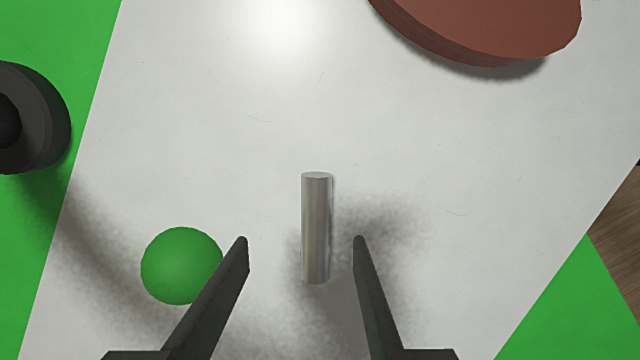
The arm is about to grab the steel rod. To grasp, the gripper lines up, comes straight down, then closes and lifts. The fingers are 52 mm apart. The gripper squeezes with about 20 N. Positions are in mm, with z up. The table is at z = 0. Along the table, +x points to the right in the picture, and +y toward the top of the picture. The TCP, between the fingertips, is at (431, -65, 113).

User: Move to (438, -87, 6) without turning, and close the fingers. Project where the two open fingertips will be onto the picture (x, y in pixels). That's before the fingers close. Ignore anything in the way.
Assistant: (287, 220) and (346, 220)

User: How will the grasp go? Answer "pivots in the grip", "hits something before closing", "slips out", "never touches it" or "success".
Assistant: success
